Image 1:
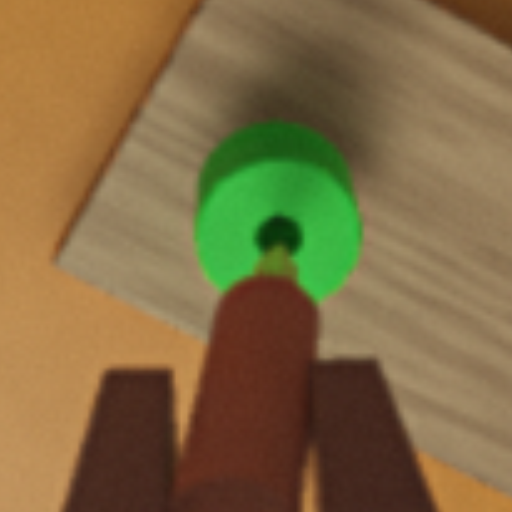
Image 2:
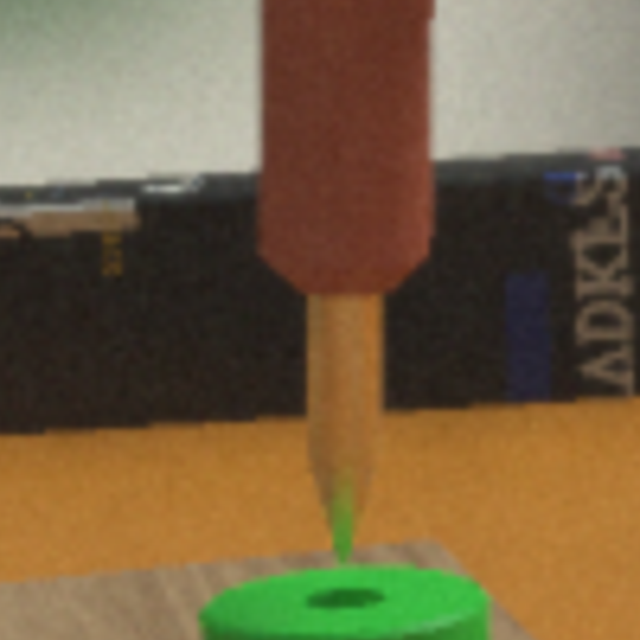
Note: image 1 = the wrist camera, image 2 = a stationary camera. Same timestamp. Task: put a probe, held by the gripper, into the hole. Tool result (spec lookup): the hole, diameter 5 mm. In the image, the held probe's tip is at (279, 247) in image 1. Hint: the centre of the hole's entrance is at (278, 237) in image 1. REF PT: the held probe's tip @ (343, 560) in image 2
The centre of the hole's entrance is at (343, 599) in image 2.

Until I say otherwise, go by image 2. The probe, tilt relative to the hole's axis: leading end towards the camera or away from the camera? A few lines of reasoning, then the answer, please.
If it were straight, the probe would be seen about 77° from end-on
It's seen about 72° from end-on
Its tail end leans 77 - 72 = 5° towards the camera, so its leading end points away from the camera
So: away
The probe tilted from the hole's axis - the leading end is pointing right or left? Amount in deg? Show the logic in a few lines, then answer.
Leading end at (343, 560)
30 mm back along its center line: (345, 42)
If it were straight, that would be at (310, 38)
The difference has a component of 34.4 px right
At about 17.93 px/mm, that's 34.4 / 17.93 = 1.9 mm
Its tail end leans asin(1.9 / 30) = 4° that way, so its leading end points left
So: 4° left
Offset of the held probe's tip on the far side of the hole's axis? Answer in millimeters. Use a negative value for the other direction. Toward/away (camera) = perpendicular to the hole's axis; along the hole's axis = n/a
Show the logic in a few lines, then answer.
Image 2: leading end at (343, 560), hole at (343, 599)
Image 1: leading end at (279, 247), hole at (278, 237)
Let g be the gap along the axis, d the offset away from image 2's camera, and s the offset to the right in image 2
s ≈ 0.1 mm
In image 2 it looks 2.3 mm out along the axis: 0.97 g + 0.24 d = 2.3
In image 1 it looks 0.0 mm across the axis (right is positive): 0.7 d - 0.72 s = 0.0
Solving: g = 2.3 mm, d = 0.1 mm
So: 0.1
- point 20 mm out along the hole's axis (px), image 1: (287, 317)
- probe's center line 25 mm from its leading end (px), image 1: (262, 352)
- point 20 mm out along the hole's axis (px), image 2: (322, 258)
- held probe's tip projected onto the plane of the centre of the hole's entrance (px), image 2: (345, 598)
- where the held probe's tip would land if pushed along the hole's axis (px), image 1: (278, 239)
